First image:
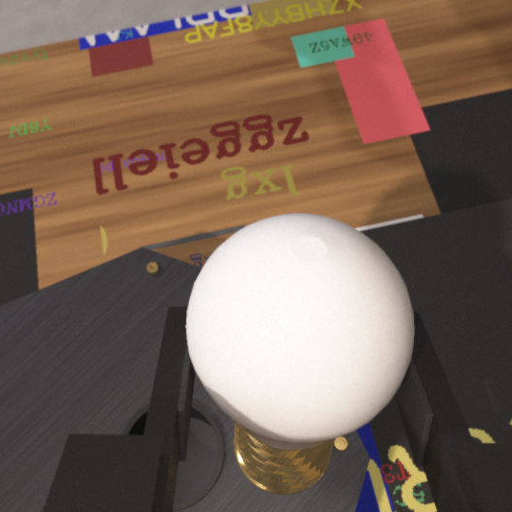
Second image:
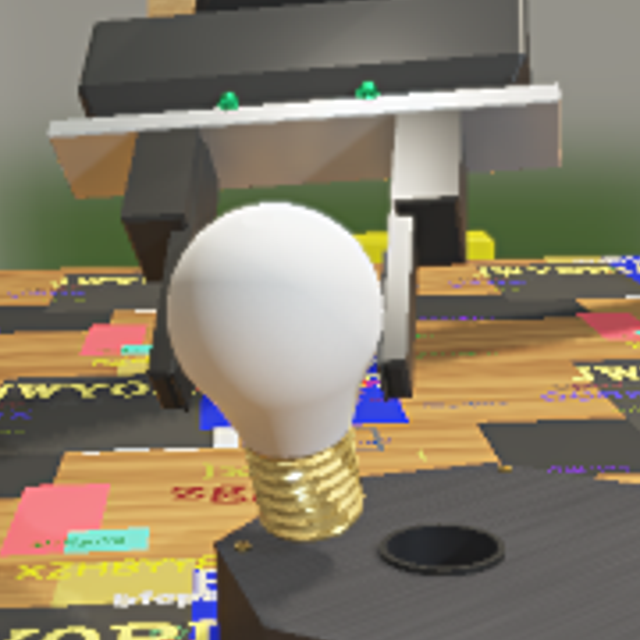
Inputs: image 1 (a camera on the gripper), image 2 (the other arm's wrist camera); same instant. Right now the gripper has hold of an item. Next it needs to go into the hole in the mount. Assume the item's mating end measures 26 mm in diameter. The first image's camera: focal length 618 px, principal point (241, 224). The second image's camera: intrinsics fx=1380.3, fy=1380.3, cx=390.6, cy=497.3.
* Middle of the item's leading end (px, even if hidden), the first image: (281, 449)
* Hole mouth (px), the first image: (170, 452)
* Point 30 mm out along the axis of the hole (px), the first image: (150, 438)
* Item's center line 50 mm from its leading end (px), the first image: (296, 339)
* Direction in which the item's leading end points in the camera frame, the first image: [-0.02, 0.72, 0.69]
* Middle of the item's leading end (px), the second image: (312, 510)
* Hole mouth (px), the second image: (442, 545)
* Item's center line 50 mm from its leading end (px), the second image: (279, 333)
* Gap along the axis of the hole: 0.0080 m
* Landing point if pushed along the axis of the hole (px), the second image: (312, 541)
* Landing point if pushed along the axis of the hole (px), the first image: (281, 452)

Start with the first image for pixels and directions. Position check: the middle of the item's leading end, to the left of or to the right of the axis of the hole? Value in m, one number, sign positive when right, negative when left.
0.0313

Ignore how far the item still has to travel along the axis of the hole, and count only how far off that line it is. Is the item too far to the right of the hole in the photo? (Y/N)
Y

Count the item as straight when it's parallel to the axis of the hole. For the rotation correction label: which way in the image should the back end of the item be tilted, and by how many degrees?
Left, 4°

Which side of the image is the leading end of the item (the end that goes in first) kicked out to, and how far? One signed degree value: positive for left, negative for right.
4°

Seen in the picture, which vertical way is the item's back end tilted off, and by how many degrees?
Up, 20°

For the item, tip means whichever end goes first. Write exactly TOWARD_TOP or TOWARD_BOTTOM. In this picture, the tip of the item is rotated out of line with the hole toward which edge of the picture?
TOWARD_BOTTOM
